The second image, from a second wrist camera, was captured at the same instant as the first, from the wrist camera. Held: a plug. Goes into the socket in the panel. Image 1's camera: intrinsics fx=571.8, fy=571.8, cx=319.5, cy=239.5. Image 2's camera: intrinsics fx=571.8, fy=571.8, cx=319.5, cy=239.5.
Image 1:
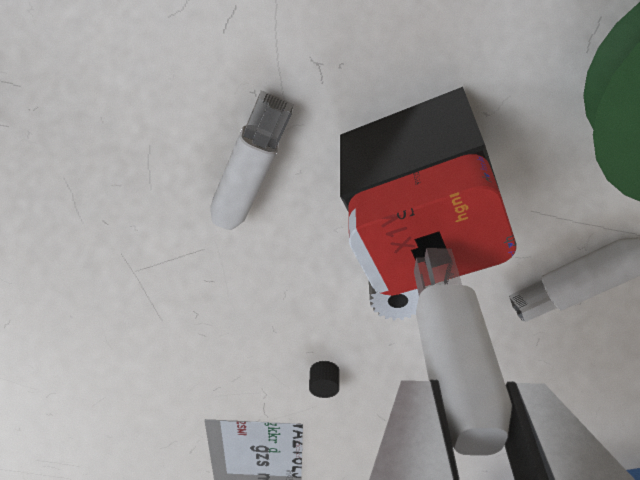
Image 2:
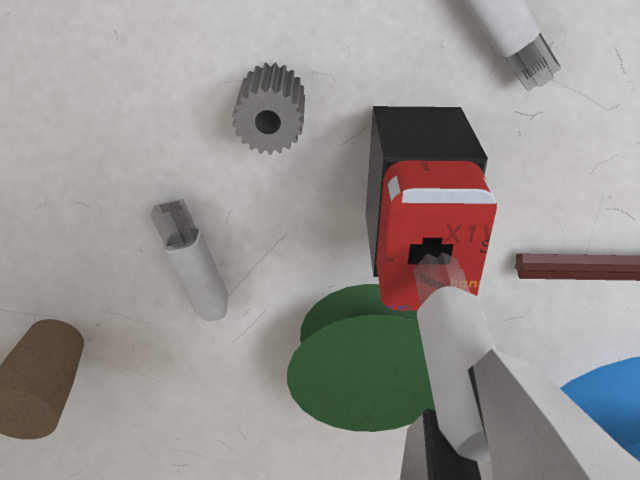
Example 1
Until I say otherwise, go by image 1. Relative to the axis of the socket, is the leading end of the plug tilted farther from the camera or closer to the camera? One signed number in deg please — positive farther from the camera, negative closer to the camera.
1
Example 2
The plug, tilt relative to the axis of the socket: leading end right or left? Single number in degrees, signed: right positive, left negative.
-2
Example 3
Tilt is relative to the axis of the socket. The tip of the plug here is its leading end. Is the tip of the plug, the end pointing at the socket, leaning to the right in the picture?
No
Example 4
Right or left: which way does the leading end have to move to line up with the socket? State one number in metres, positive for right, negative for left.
0.0003
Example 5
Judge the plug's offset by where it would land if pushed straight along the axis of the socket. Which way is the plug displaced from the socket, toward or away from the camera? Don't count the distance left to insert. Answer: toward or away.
toward
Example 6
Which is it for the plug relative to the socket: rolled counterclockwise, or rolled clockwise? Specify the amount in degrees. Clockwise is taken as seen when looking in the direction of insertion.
27 degrees clockwise
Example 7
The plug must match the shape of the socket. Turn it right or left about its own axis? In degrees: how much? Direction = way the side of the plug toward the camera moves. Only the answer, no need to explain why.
27 degrees left
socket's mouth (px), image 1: (433, 250)
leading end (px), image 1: (435, 264)
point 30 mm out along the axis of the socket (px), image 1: (448, 331)
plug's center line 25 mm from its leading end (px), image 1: (452, 333)
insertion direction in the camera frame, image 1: [0.03, -0.63, 0.77]
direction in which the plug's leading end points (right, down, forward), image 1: [-0.01, -0.61, 0.79]
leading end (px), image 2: (437, 268)
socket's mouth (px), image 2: (430, 254)
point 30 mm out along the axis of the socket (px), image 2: (450, 329)
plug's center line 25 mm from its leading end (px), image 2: (455, 337)
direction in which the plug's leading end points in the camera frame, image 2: [-0.01, -0.61, 0.79]
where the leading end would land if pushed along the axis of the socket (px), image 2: (433, 254)
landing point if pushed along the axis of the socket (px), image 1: (432, 248)
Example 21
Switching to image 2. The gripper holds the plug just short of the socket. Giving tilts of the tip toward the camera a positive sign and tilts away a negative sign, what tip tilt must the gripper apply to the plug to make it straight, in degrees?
-3°
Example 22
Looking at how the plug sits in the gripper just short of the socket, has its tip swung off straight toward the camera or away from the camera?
Its tip has swung 3° toward the camera.
